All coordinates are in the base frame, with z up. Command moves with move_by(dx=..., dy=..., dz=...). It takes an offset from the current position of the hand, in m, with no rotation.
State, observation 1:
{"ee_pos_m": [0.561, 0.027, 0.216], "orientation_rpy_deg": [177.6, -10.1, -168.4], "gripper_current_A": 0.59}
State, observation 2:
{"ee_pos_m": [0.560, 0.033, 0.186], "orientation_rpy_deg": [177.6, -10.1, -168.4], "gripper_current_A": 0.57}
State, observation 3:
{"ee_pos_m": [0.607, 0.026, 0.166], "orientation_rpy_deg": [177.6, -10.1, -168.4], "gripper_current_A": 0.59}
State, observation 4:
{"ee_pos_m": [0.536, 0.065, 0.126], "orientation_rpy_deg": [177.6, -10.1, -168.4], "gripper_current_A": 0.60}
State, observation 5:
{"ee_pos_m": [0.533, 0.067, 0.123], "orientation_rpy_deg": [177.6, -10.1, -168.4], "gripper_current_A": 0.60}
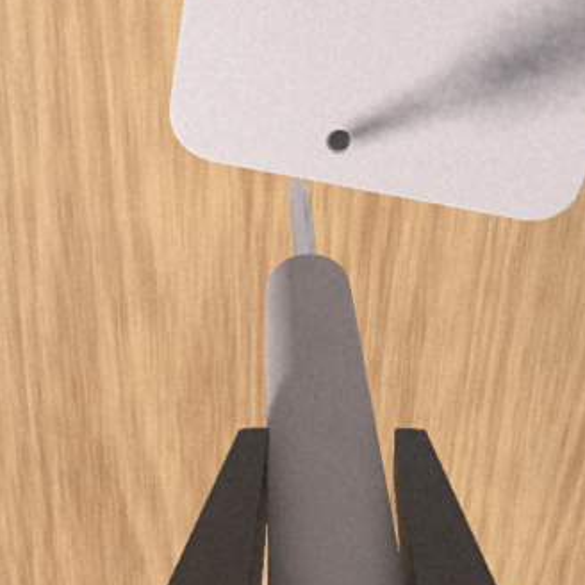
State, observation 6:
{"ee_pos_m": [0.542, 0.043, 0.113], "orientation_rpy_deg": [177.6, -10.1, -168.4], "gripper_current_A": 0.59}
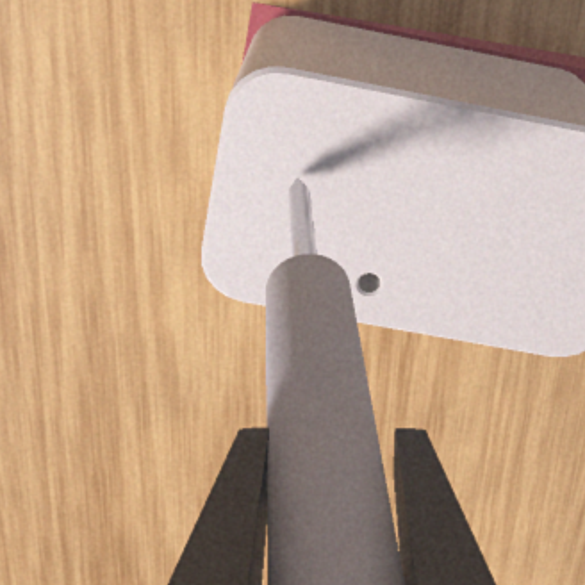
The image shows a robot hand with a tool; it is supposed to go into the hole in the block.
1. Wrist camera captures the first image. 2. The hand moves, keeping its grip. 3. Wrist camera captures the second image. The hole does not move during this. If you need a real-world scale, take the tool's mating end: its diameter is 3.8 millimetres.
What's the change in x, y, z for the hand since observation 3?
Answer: [-0.065, 0.017, -0.053]
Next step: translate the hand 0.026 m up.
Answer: move_by(dx=0.000, dy=0.000, dz=0.026)
